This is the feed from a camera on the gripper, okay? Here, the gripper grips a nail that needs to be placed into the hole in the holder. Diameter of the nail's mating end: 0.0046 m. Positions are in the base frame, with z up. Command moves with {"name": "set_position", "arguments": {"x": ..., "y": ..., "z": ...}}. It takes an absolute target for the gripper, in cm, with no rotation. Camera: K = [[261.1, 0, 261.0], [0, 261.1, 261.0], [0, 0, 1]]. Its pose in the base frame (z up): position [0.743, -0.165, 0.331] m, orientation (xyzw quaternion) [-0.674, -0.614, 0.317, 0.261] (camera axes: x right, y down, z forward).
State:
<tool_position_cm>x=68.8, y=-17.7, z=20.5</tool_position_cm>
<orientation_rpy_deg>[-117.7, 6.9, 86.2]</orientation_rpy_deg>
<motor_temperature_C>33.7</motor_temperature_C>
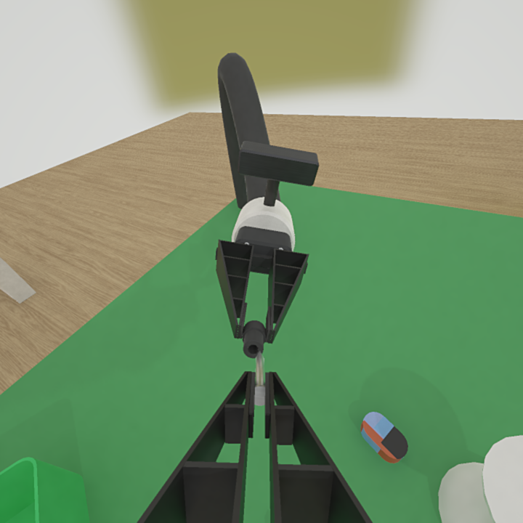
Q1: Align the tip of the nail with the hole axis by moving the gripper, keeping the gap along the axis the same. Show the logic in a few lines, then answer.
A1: Now at x=68.8, y=-17.7, z=20.5
Move by x=0.1, y=-0.4, z=-0.3
x: 68.8 + 0.1 = 68.9
y: -17.7 - 0.4 = -18.1
z: 20.5 - 0.3 = 20.2
Answer: {"name": "set_position", "arguments": {"x": 68.9, "y": -18.1, "z": 20.2}}
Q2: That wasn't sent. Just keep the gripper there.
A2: {"name": "set_position", "arguments": {"x": 68.8, "y": -17.7, "z": 20.5}}
